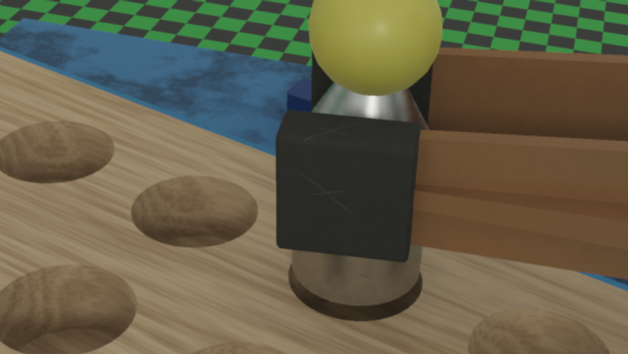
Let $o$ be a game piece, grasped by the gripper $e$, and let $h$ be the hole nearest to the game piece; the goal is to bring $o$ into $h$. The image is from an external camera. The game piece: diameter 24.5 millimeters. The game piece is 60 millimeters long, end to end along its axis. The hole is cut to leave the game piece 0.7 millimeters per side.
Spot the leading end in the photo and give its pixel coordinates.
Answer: (355, 266)
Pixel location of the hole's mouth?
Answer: (355, 277)
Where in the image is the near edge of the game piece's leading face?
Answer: (352, 305)
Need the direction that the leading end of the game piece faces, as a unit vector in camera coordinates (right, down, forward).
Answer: [-0.07, 0.80, 0.59]
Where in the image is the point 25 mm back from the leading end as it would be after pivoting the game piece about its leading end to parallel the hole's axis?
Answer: (365, 154)
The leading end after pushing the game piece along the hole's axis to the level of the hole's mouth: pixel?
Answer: (354, 275)
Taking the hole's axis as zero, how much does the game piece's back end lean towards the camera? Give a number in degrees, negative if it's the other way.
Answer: 0
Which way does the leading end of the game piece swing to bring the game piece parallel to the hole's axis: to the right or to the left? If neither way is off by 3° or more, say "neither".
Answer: neither
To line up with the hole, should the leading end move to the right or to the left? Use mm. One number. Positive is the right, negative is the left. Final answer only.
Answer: 0.2
